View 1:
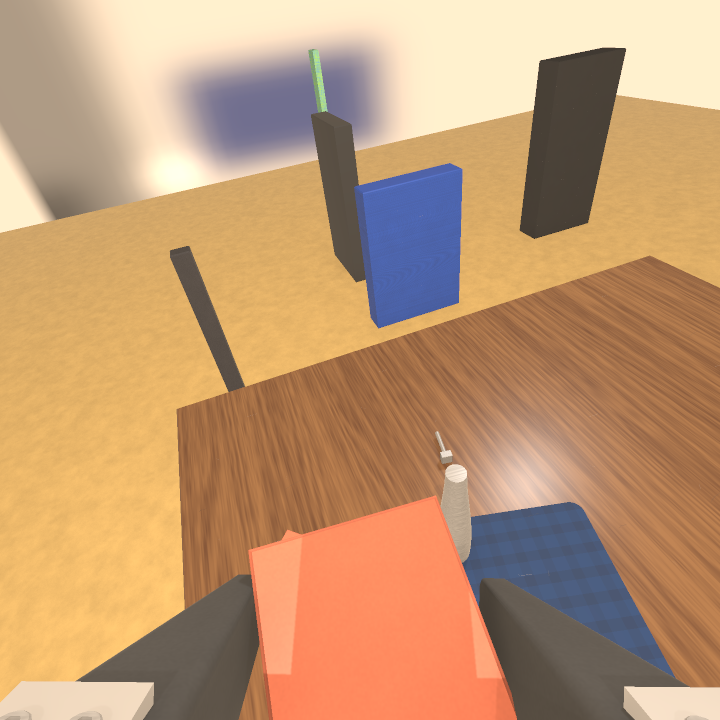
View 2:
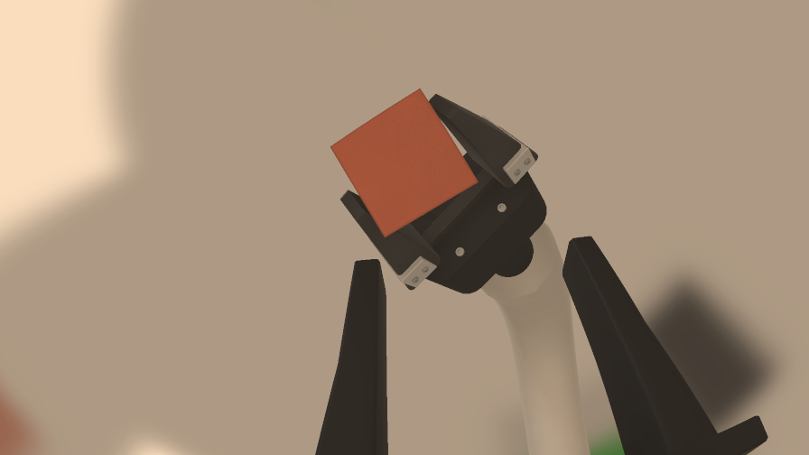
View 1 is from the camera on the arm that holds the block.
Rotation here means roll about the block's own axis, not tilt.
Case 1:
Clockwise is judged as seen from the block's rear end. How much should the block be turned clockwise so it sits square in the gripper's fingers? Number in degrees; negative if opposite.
16
